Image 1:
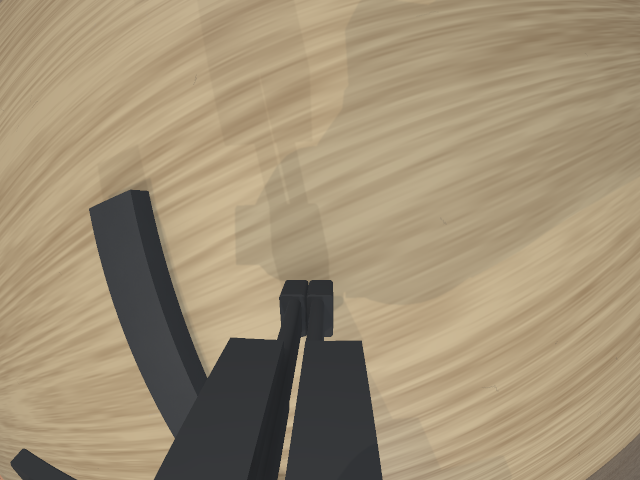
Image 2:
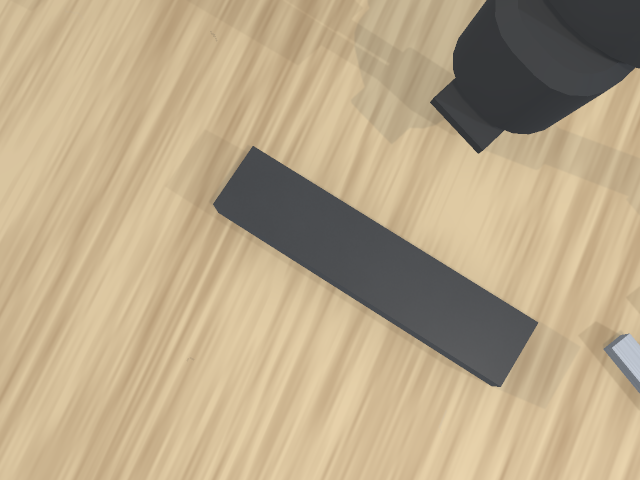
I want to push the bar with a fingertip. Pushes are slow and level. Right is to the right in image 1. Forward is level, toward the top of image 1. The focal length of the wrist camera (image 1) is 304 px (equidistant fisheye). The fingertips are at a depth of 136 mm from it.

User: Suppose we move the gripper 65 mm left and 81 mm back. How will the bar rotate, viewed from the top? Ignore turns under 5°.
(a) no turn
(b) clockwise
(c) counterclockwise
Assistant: b

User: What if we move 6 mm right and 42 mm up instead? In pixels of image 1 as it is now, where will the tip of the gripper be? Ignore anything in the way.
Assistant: [319, 337]

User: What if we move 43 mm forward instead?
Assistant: [308, 203]

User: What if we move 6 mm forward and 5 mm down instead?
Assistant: [310, 283]

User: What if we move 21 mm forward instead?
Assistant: [309, 253]
